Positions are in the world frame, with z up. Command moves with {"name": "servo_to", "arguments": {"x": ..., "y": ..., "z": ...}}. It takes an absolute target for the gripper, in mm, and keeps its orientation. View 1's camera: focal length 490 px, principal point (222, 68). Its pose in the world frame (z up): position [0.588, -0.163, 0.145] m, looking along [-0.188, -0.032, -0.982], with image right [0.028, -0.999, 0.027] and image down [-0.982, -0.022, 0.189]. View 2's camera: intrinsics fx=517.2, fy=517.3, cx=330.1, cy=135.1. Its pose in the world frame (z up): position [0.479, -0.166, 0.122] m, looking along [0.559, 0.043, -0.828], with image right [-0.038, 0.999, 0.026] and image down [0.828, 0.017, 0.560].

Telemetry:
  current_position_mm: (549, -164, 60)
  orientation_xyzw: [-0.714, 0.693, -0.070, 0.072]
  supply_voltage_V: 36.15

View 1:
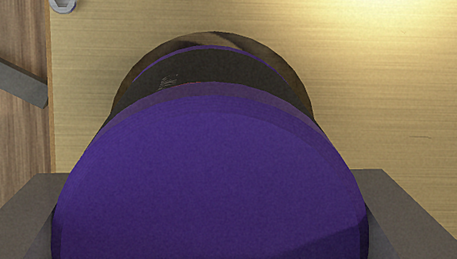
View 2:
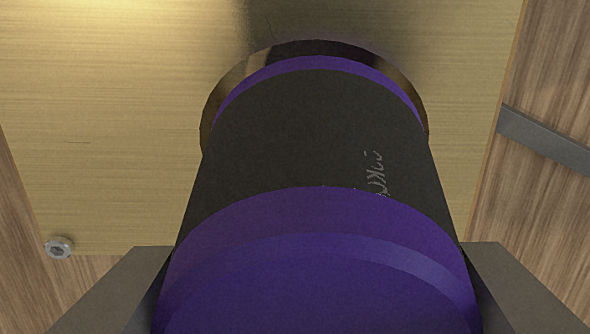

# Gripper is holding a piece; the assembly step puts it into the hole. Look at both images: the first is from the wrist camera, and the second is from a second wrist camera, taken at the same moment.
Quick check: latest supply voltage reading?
36.15 V

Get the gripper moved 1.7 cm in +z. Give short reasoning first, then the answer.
Now at (549, -164, 60)
Move by (0, 0, 17)
x: 549 + 0 = 549
y: -164 + 0 = -164
z: 60 + 17 = 77
Final answer: {"name": "servo_to", "arguments": {"x": 549, "y": -164, "z": 77}}
